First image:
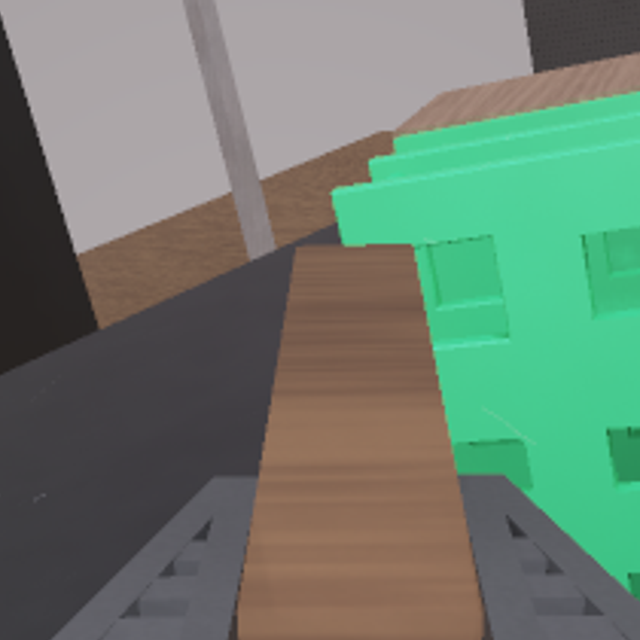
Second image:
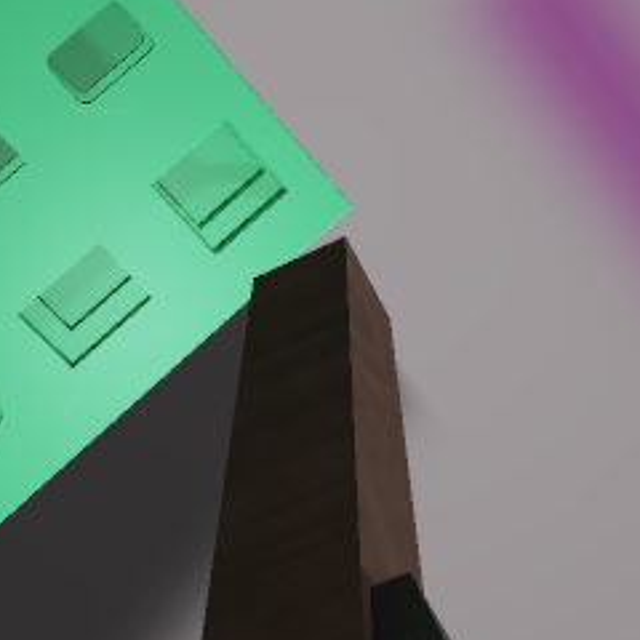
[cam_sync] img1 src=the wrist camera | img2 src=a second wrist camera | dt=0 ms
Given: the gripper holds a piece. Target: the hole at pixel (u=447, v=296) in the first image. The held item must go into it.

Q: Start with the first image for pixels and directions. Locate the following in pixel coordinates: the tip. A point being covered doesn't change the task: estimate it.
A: (355, 301)
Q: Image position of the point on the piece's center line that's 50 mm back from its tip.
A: (356, 430)
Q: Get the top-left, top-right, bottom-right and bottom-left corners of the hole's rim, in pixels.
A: (387, 253), (490, 238), (508, 339), (408, 350)
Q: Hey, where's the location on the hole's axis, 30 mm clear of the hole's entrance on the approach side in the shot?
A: (406, 355)
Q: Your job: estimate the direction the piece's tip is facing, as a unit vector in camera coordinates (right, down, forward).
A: [0.05, -0.41, 0.91]
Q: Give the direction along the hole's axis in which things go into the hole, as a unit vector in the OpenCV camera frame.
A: [0.35, -0.44, 0.83]
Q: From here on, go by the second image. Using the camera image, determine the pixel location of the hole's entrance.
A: (220, 187)
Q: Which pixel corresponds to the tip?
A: (322, 298)
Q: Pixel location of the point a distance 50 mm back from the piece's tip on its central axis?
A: (321, 481)
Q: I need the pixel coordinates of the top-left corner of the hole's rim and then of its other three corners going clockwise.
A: (152, 184), (225, 120), (286, 190), (215, 252)
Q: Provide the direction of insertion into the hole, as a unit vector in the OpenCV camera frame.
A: [-0.24, -0.18, 0.95]
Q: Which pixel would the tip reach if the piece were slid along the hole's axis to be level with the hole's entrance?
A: (270, 237)
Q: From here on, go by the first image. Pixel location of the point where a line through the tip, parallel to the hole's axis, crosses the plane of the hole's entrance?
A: (428, 217)
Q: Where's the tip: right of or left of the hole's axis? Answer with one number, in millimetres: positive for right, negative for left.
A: -5
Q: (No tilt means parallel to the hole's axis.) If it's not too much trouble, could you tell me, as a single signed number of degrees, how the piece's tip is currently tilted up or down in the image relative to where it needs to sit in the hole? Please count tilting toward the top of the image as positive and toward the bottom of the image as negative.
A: -4°
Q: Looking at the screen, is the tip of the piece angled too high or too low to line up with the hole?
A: Too low
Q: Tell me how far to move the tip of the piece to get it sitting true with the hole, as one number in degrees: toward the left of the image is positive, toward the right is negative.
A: -17°
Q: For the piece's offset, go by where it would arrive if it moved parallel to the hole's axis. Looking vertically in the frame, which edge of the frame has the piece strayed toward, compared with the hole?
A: The top edge
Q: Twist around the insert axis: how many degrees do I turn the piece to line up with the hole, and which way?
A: 12°, counterclockwise
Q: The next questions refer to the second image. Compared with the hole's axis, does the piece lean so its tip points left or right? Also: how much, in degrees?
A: right, 14 degrees
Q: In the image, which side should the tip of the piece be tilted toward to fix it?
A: Left
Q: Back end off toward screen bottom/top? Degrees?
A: Toward screen bottom, 10°
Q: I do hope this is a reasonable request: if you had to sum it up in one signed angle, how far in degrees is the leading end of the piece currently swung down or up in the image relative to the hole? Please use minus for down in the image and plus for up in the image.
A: +10°
